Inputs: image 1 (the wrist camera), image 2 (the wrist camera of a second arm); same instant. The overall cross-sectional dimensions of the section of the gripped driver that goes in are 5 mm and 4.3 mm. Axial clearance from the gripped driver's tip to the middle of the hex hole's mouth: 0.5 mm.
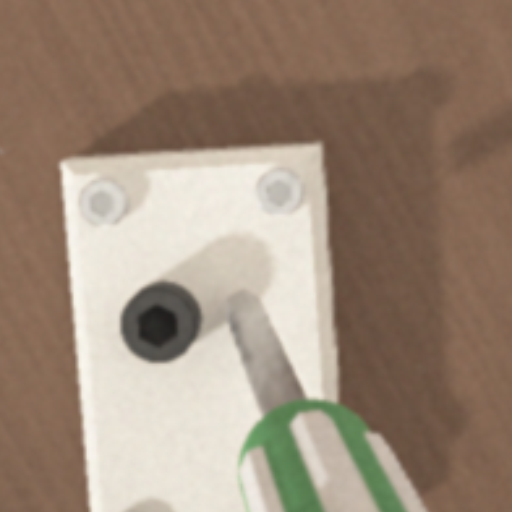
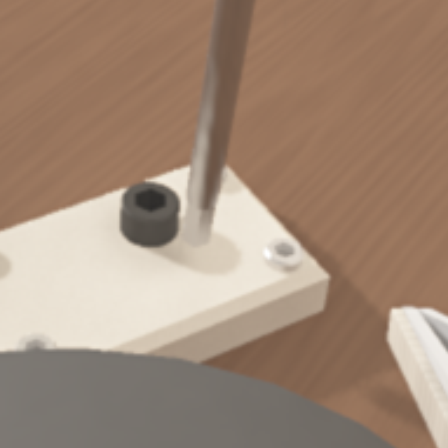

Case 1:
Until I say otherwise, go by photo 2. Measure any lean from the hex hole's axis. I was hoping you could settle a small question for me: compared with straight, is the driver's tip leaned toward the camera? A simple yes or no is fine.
No

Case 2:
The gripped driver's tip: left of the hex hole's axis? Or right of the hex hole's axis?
Right

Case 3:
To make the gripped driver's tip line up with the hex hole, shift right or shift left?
Left

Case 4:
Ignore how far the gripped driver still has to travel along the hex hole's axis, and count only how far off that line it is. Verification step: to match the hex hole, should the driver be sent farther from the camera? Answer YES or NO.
YES

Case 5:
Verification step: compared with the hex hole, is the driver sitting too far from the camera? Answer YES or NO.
NO

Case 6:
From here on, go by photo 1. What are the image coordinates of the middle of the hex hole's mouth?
(157, 326)

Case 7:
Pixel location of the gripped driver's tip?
(242, 307)

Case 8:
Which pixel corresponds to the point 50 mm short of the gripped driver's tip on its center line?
(281, 401)

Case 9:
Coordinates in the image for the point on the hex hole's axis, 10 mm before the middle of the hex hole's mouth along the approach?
(146, 339)

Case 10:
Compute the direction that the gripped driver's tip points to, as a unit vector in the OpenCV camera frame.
[-0.17, -0.18, 0.97]

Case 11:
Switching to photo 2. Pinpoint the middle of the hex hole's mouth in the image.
(150, 200)

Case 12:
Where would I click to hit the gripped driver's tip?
(195, 236)

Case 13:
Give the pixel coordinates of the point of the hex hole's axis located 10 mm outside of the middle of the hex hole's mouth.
(153, 153)

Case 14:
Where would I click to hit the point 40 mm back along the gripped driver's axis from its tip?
(226, 55)

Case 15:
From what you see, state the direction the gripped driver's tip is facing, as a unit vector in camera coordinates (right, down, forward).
[-0.04, 0.67, 0.74]

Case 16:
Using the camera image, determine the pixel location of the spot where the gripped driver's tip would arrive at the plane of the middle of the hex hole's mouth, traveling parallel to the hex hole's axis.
(195, 238)

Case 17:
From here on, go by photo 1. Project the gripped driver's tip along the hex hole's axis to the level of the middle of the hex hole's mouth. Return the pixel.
(243, 306)
